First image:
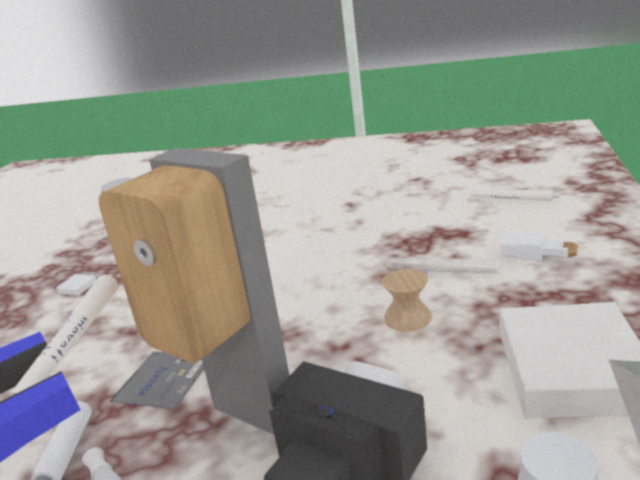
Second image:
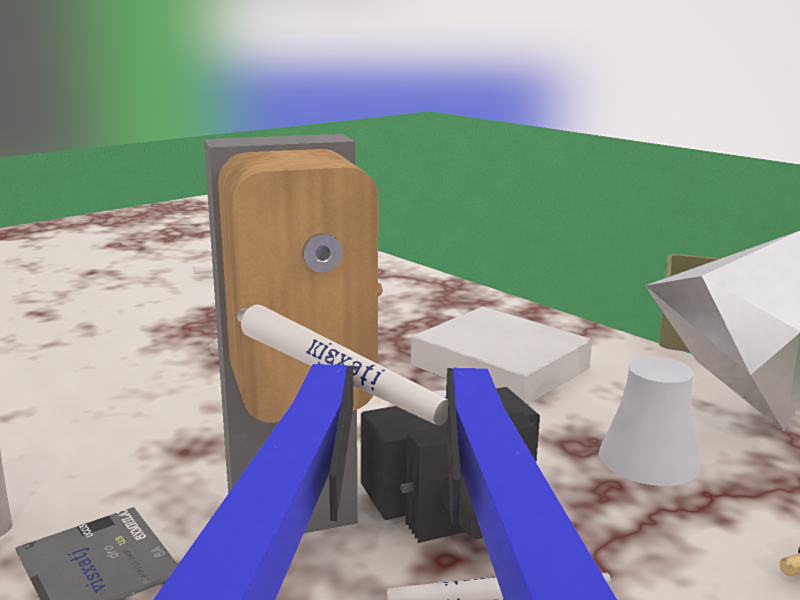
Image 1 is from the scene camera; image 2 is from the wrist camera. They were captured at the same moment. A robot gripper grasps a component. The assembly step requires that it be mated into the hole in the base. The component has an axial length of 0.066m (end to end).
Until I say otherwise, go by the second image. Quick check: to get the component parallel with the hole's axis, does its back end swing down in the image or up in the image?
up

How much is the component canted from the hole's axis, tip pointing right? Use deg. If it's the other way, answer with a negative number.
-28.1

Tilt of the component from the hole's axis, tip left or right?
left

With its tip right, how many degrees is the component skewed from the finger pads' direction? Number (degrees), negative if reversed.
-47.9

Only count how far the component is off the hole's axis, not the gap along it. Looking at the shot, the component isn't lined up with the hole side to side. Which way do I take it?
Right

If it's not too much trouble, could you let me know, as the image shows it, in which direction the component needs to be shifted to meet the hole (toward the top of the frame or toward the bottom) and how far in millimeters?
Toward the top of the frame, 13 mm

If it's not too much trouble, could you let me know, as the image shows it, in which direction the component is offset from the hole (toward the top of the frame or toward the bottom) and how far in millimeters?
Toward the bottom of the frame, 13 mm
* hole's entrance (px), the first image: (143, 253)
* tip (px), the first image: (112, 277)
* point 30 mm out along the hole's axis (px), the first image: (71, 293)
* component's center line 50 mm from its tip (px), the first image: (47, 362)
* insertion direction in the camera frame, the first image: [0.57, -0.42, 0.71]
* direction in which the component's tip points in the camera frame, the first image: [0.12, -0.48, 0.87]
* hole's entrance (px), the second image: (323, 253)
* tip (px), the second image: (242, 314)
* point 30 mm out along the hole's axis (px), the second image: (354, 290)
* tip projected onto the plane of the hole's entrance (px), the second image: (241, 312)
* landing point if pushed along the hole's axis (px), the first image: (116, 275)
